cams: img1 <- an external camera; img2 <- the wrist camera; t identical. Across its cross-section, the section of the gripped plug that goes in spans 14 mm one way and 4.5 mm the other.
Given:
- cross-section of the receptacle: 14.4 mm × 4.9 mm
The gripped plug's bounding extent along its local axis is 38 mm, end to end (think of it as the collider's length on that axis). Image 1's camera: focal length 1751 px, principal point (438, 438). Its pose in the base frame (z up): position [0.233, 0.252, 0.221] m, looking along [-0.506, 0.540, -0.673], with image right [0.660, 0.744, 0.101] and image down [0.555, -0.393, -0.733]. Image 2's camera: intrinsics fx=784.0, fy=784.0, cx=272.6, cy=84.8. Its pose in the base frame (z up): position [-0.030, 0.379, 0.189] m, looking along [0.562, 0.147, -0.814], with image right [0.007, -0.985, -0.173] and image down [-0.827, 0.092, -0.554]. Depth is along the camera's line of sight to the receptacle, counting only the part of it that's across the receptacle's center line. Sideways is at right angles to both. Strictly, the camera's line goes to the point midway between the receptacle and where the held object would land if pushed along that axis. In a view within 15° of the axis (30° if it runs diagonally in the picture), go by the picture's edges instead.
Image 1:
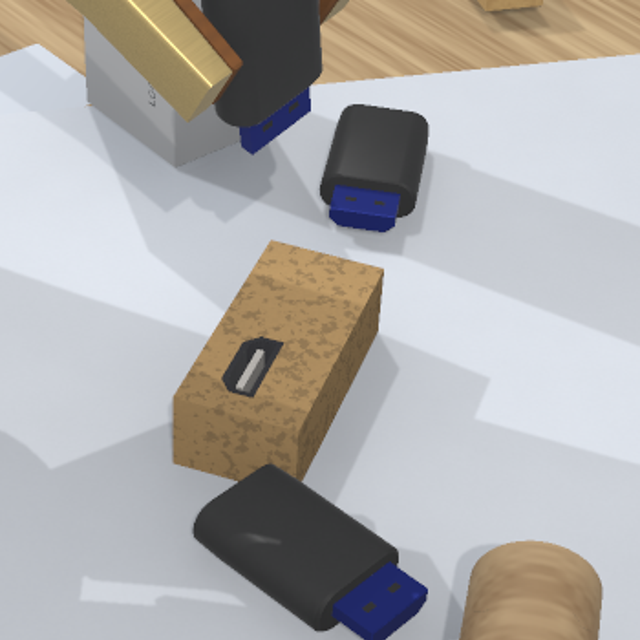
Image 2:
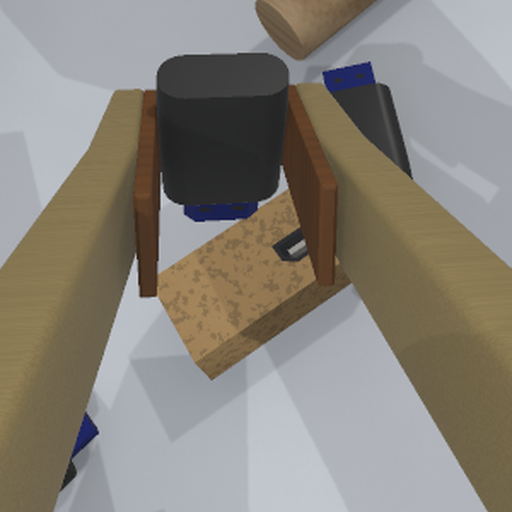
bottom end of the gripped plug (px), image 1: (272, 127)
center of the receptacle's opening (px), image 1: (250, 365)
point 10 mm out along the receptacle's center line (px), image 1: (252, 321)
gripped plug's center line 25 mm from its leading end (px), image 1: (262, 18)
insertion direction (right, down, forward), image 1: [-0.10, 0.73, 0.67]
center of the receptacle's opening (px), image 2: (308, 237)
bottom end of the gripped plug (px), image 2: (220, 211)
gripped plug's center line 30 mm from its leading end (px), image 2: (222, 109)
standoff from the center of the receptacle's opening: 40.2 mm
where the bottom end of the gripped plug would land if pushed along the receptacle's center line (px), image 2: (260, 284)
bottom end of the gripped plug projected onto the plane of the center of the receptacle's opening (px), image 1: (264, 311)

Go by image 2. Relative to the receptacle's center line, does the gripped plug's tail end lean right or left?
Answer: right

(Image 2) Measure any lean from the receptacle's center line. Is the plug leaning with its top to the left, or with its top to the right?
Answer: Top to the right

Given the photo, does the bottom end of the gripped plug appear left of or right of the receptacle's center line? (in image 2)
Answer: left

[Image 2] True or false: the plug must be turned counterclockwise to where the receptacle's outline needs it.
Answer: True

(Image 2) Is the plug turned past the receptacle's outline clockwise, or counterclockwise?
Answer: clockwise

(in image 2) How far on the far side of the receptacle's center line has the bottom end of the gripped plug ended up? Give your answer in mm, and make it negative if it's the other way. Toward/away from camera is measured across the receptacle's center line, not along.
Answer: -5.7

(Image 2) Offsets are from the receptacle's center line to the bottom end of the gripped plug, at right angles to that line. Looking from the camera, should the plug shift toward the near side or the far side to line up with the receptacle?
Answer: Far side

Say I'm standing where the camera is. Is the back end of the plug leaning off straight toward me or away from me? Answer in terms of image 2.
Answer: Away

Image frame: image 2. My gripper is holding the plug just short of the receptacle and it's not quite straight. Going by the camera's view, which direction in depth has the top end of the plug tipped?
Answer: Away from the camera

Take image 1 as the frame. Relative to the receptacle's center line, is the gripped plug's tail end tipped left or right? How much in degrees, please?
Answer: left, 6°

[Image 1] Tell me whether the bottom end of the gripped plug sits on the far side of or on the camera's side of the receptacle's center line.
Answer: far side

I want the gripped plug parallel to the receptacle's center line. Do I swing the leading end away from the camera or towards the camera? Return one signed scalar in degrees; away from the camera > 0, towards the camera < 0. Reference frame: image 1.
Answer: -14
